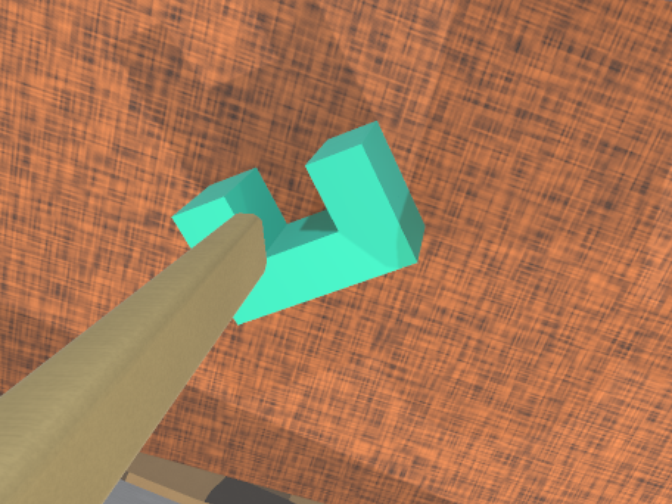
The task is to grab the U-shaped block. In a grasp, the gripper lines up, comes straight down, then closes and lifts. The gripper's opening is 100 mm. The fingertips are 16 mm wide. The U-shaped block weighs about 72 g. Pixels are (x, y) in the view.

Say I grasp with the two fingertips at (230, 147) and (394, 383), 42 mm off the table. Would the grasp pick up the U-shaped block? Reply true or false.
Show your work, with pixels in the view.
Way in: clear.
Between the pads: nothing. They close 10 mm short of it.
Answer: false
